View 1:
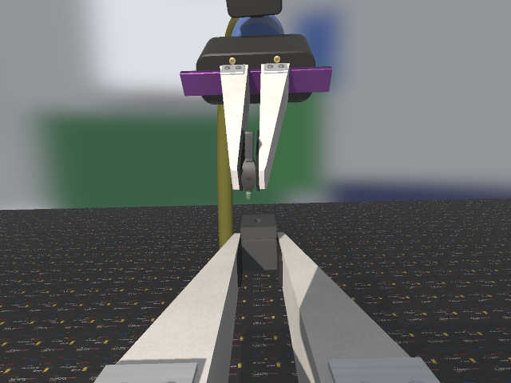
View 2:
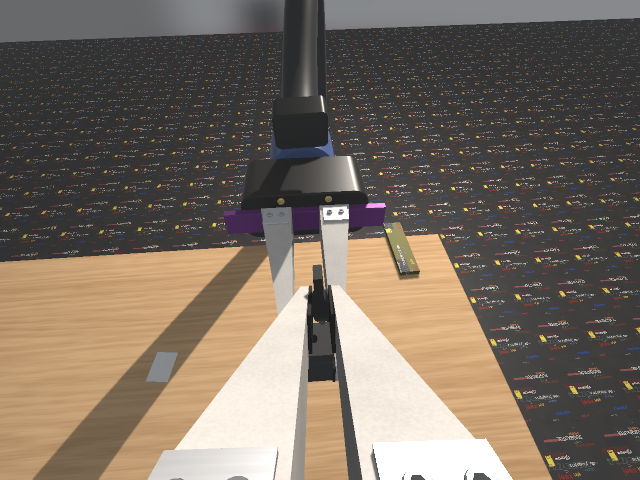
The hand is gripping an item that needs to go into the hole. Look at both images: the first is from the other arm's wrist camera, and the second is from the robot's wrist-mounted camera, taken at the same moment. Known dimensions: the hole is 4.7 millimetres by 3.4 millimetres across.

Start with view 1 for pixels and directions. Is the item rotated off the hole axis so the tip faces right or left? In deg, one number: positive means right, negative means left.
-2.8
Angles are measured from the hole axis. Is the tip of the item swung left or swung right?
It's swung left.
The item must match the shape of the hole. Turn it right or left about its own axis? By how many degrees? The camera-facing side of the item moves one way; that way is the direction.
Unclear from this view: somewhere between 5.0 degrees left and 27.0 degrees right. A closer look or another angle would help.
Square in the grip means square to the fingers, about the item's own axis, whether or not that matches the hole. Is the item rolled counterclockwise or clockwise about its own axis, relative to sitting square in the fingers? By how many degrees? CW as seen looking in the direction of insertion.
Can't tell exactly from this view: probably between 9.0 degrees clockwise and 23.0 degrees counterclockwise. I'd look again from closer, or from another side.
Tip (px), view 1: (248, 199)
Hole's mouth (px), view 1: (258, 220)
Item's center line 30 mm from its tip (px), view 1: (249, 137)
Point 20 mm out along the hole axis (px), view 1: (257, 181)
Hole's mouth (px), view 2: (313, 338)
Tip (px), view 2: (322, 323)
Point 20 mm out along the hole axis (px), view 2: (312, 311)
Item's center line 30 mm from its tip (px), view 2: (317, 276)
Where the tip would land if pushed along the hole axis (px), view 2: (322, 338)
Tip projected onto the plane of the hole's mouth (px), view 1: (249, 220)
